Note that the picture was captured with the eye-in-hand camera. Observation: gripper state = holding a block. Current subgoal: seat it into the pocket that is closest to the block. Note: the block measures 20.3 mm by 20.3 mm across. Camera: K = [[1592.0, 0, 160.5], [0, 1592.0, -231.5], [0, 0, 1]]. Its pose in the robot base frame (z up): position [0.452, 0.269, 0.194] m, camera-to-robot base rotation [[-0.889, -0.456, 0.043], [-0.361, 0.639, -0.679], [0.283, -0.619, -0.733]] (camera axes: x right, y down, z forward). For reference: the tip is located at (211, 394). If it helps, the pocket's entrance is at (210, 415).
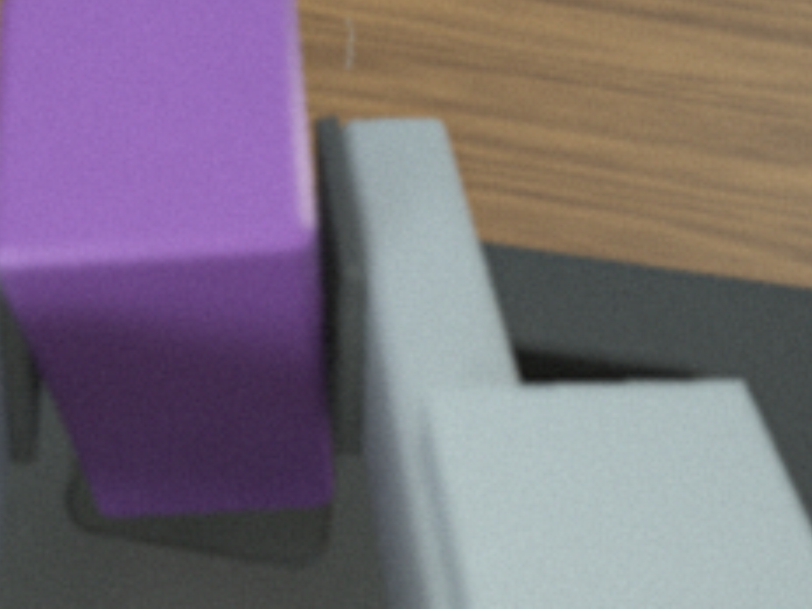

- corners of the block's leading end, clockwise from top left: (108, 299), (307, 287), (324, 498), (107, 509)
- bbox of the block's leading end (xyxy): [107, 287, 324, 509]
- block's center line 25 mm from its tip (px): (185, 280)
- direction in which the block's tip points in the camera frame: [0.10, 0.65, 0.75]
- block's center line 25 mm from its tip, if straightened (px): (212, 266)
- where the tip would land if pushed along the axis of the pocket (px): (211, 416)
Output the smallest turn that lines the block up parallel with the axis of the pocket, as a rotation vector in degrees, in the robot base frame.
[4, -4, -1]
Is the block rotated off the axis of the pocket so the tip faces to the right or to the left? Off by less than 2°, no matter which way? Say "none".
right
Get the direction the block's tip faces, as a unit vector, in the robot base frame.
[-0.36, -0.13, -0.92]
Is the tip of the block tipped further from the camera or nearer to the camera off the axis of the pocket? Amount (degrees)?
2.5° further
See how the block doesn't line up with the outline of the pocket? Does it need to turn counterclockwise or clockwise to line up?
clockwise
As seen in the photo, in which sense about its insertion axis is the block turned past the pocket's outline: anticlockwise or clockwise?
anticlockwise
